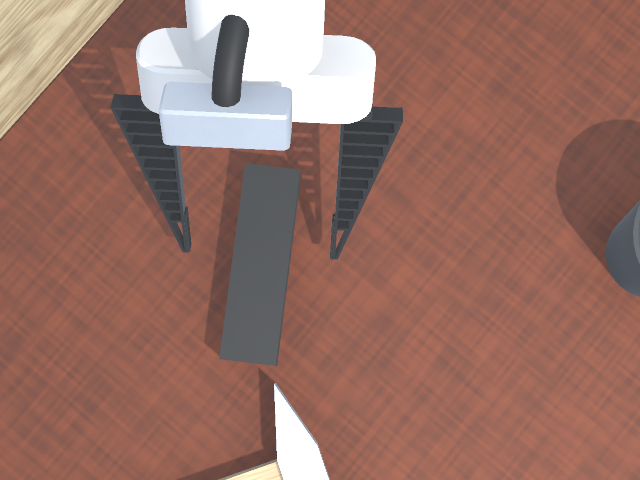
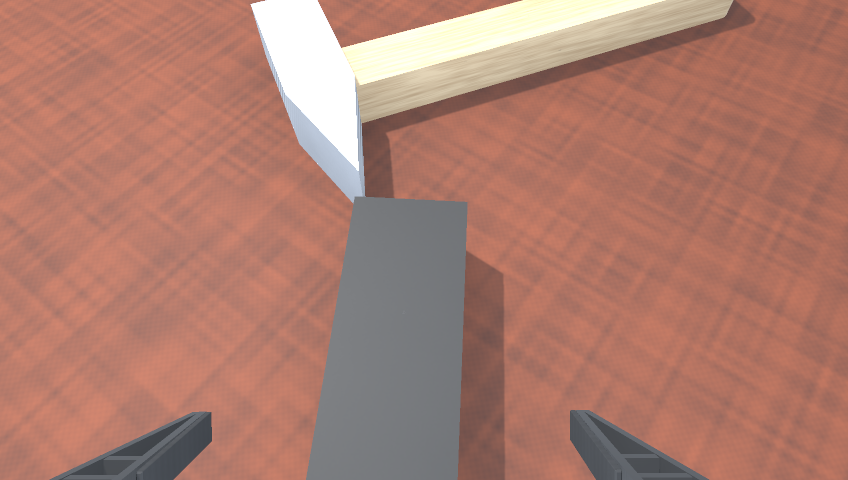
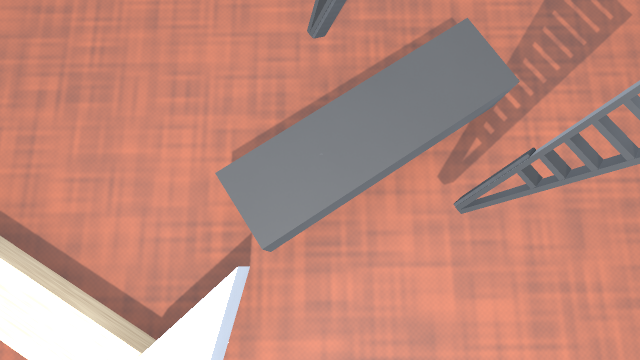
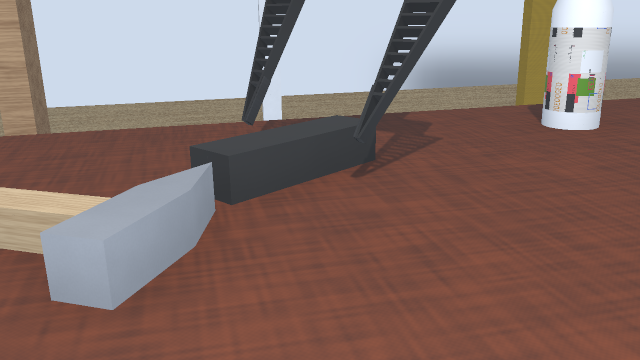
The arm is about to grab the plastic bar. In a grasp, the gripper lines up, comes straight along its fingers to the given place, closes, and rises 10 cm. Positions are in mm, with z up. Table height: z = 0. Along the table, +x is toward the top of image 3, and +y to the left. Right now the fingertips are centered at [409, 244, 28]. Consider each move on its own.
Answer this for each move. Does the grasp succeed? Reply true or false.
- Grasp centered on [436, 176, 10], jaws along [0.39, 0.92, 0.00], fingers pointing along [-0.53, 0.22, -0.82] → false
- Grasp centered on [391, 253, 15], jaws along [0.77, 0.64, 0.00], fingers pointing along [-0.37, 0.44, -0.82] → true
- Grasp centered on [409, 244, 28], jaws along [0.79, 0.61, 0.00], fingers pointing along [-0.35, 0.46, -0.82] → true
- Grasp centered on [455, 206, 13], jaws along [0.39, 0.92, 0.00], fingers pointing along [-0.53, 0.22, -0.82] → false
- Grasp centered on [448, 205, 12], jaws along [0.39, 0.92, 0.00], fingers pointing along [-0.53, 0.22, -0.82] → false
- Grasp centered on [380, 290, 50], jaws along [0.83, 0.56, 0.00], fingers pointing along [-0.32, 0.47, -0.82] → false
